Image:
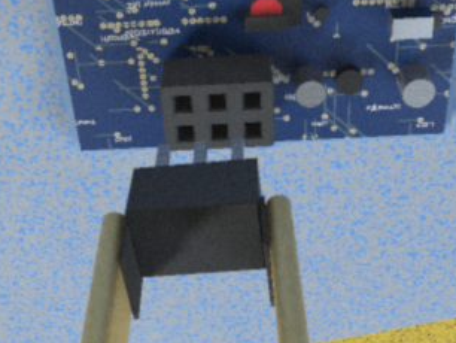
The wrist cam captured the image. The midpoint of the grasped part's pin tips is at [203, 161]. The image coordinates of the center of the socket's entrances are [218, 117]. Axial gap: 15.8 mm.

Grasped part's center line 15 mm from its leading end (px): [200, 203]
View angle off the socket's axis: 31°
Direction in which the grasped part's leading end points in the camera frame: [0.04, -0.60, 0.80]
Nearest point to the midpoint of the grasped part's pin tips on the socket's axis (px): [218, 155]
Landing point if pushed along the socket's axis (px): [204, 123]

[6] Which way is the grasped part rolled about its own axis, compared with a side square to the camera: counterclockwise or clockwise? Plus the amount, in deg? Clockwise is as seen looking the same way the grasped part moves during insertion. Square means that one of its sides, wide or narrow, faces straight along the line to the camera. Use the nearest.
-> 12° counterclockwise

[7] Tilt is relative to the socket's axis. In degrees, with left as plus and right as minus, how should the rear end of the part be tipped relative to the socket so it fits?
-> -2°

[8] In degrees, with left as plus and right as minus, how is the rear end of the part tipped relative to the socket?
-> +2°

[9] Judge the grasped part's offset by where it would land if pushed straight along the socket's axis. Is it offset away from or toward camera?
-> Away

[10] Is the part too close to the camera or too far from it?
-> Too far

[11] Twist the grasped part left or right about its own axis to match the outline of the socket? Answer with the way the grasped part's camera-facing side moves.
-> Right

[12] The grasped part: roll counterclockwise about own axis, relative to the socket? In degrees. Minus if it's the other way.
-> +4
